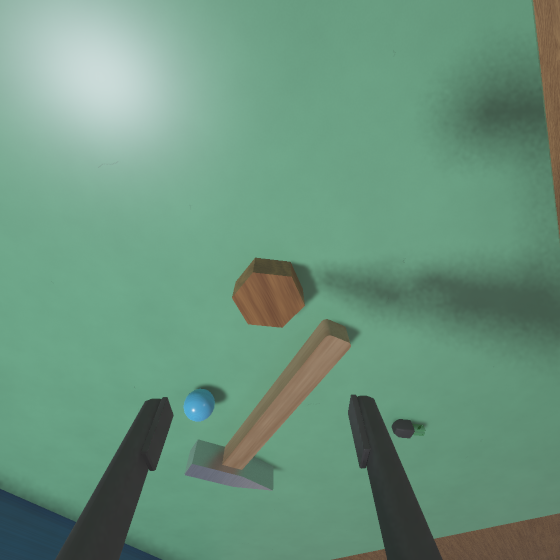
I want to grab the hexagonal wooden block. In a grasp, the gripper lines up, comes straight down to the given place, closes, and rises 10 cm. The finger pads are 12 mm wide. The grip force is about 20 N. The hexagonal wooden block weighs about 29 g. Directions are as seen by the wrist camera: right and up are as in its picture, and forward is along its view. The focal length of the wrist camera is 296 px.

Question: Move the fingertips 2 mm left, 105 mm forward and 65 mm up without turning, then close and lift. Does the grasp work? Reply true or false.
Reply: false

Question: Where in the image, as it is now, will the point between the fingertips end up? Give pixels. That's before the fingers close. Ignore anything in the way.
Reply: [267, 259]

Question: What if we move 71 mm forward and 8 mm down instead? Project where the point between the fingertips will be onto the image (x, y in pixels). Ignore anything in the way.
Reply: [267, 370]
